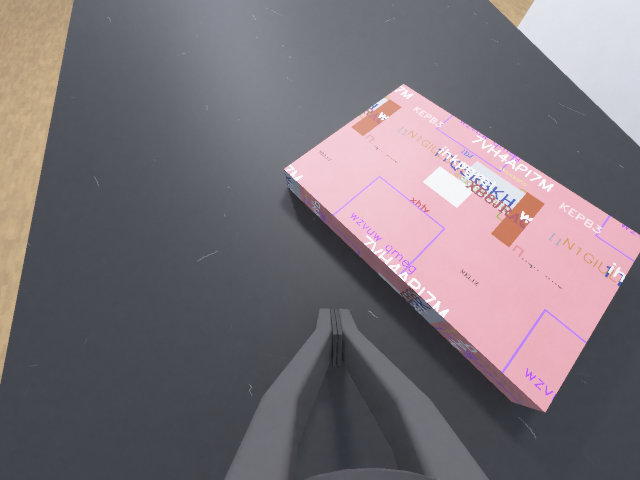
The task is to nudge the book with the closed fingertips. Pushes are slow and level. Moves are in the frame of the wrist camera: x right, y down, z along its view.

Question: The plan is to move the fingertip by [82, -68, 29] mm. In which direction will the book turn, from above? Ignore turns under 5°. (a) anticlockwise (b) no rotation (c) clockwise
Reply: b
